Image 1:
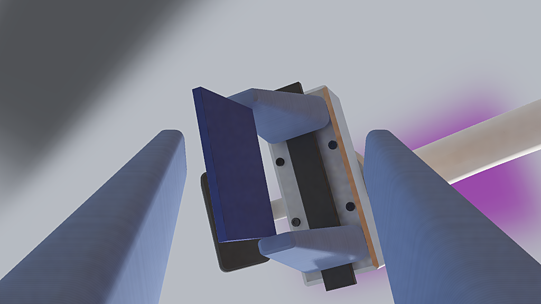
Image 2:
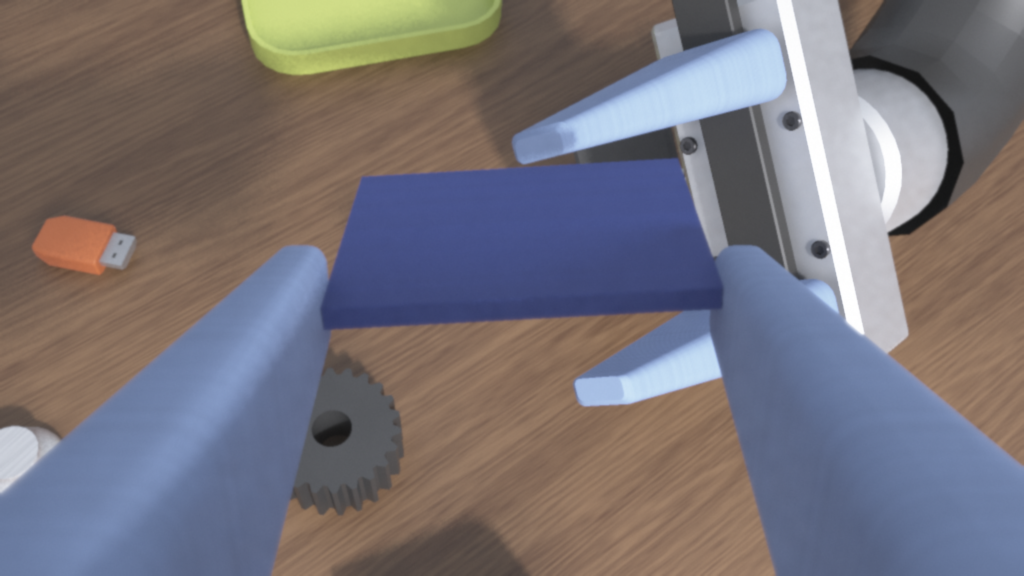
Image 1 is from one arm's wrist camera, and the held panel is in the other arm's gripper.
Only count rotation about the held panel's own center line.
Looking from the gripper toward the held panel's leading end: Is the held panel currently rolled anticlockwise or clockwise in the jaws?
anticlockwise
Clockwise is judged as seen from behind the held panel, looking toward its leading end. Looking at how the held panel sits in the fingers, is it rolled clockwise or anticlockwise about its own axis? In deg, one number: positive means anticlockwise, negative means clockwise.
4
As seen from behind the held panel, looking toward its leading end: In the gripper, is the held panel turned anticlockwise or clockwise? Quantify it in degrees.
anticlockwise, 4°
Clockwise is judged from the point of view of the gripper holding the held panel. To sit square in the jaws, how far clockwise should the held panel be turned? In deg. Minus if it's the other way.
4
